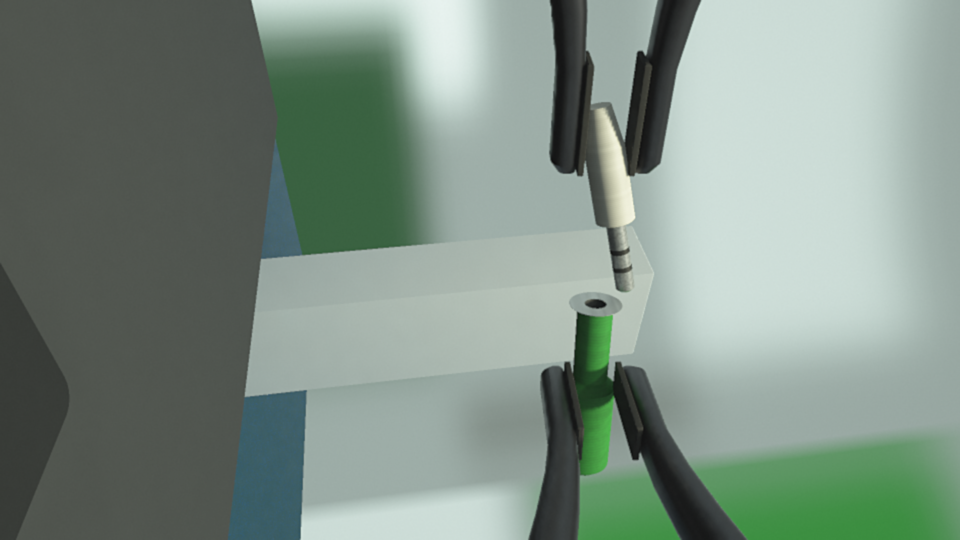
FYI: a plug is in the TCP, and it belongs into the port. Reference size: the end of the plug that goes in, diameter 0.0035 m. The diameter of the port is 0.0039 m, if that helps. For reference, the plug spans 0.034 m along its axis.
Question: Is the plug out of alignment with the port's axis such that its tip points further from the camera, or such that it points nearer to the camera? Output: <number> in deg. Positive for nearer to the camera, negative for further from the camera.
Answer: -3
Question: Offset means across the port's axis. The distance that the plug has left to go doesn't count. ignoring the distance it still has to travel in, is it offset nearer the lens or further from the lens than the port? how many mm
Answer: further from the lens, 6.2 mm
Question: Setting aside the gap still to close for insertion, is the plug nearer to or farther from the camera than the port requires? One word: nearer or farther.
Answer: farther
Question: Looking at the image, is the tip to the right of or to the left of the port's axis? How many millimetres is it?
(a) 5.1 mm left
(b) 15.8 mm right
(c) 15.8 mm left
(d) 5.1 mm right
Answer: d
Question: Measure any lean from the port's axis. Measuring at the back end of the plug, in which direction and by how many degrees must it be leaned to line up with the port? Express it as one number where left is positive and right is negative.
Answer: -12°
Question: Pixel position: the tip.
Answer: (625, 289)
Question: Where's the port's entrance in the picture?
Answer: (595, 303)
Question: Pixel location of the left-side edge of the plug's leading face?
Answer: (618, 290)
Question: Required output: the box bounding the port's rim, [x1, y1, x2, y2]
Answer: [584, 299, 606, 309]
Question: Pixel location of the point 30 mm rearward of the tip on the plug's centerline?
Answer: (601, 131)
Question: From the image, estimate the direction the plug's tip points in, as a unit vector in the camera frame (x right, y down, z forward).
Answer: [0.22, 0.89, 0.41]
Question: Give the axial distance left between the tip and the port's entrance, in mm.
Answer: 0.4 mm
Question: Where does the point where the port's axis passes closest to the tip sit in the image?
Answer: (595, 301)
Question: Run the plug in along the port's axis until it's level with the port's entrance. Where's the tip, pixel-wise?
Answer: (625, 291)
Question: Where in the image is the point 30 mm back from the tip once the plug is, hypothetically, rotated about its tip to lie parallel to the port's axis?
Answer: (641, 126)
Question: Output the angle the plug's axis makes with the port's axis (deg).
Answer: 13°
